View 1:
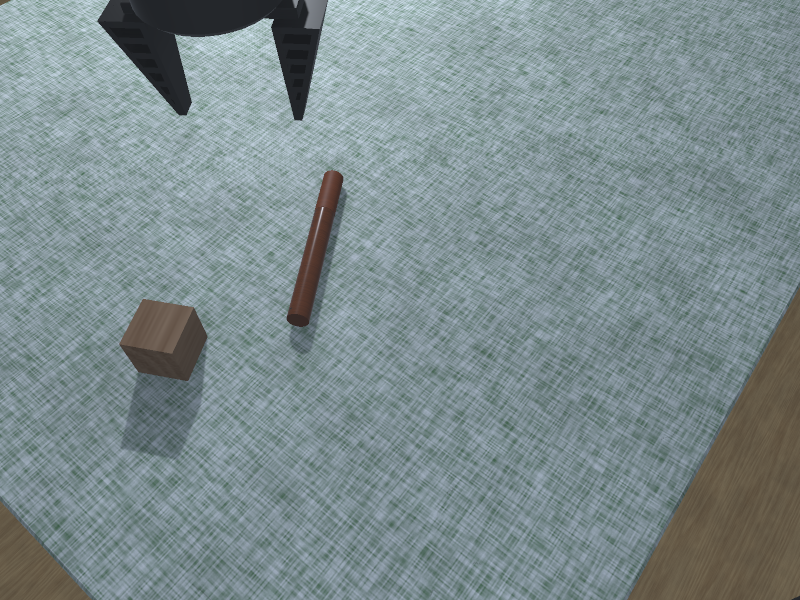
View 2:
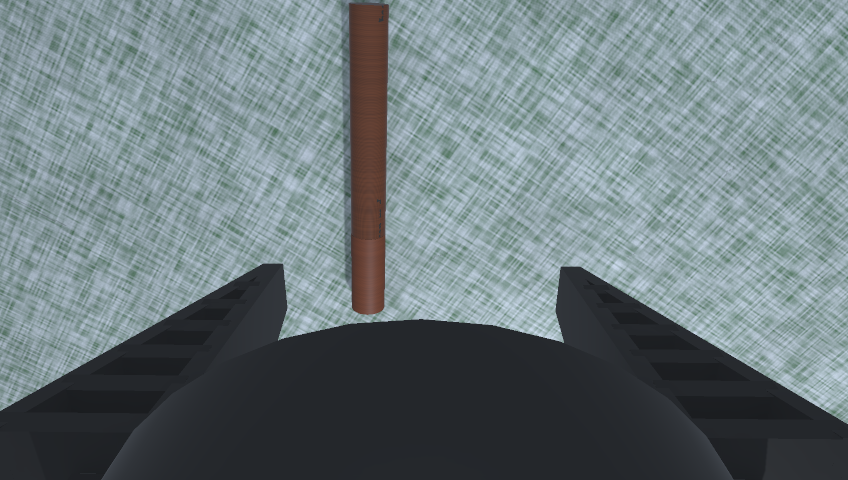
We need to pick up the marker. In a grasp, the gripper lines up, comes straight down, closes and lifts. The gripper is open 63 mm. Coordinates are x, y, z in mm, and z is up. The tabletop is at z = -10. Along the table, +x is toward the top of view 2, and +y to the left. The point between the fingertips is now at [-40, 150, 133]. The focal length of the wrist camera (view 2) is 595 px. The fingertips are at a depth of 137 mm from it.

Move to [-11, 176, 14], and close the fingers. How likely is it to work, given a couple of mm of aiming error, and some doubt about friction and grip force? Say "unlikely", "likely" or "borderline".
unlikely
